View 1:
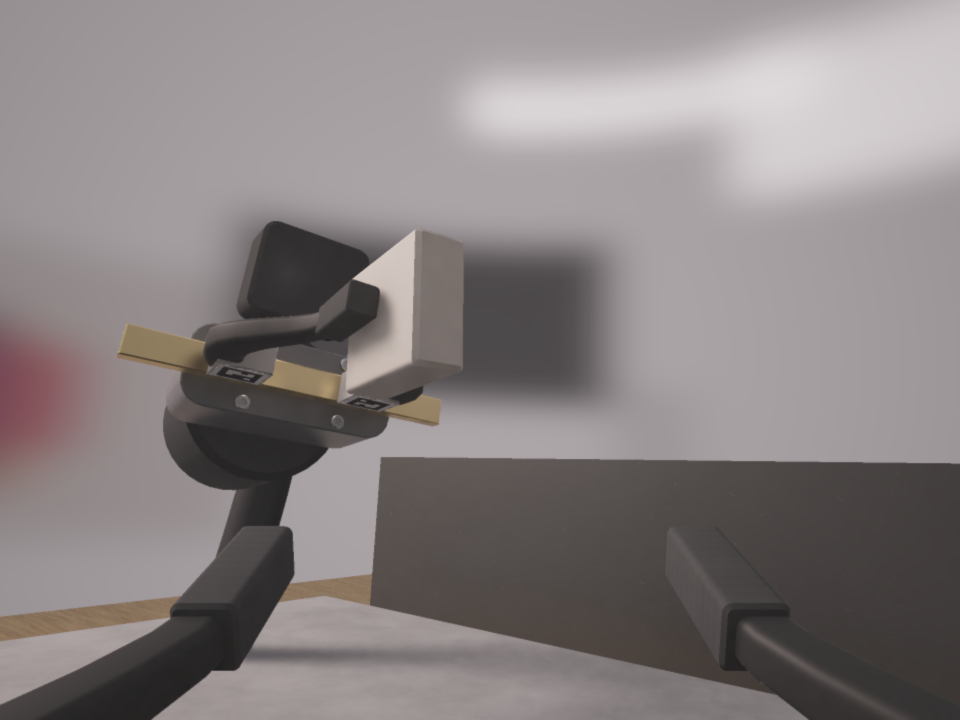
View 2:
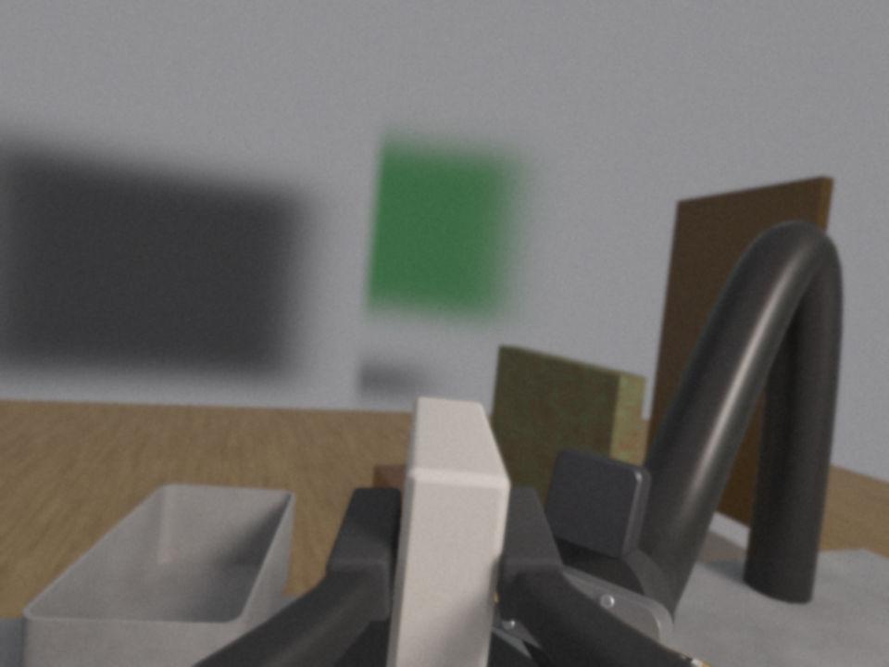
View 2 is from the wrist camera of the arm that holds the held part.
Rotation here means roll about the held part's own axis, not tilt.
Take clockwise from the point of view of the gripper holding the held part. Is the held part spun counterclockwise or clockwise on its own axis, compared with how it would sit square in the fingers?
clockwise
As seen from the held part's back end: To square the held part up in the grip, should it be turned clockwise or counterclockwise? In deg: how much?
6 deg counterclockwise
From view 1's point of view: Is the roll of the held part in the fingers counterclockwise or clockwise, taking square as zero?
counterclockwise
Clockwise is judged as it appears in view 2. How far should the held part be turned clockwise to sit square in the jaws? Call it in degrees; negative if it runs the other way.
-6
